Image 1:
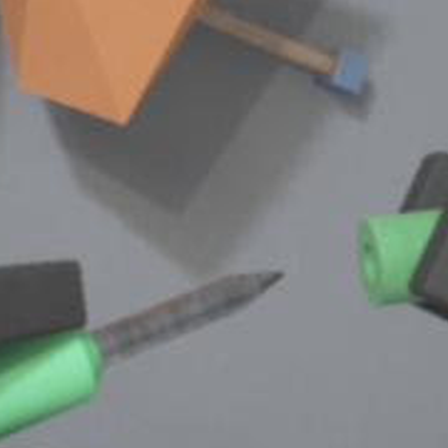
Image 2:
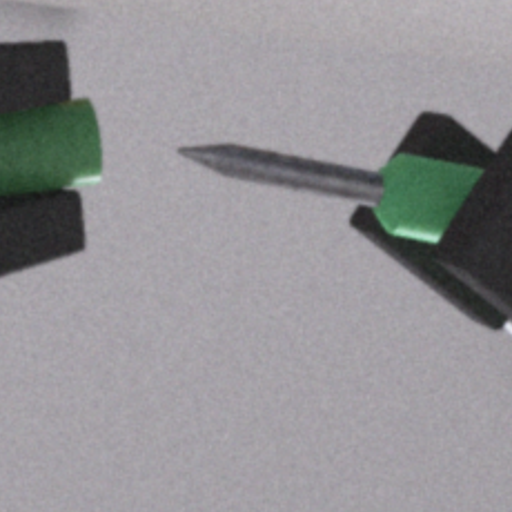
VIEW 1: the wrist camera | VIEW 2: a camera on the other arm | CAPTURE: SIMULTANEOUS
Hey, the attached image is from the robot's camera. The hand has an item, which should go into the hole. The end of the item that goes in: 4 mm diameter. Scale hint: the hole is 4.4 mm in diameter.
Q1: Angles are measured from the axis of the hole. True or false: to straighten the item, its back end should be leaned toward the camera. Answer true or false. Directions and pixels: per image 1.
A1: false
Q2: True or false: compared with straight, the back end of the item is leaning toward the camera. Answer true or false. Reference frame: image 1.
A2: true
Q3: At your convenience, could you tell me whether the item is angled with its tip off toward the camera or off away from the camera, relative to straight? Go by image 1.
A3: Away
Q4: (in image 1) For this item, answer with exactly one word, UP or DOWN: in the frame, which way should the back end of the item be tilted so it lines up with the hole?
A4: UP
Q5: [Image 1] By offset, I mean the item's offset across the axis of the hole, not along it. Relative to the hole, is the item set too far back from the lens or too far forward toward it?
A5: Too far forward toward the lens, 2 mm.
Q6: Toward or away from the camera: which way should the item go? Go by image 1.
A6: Away from the camera
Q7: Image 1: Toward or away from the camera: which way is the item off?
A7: Toward the camera
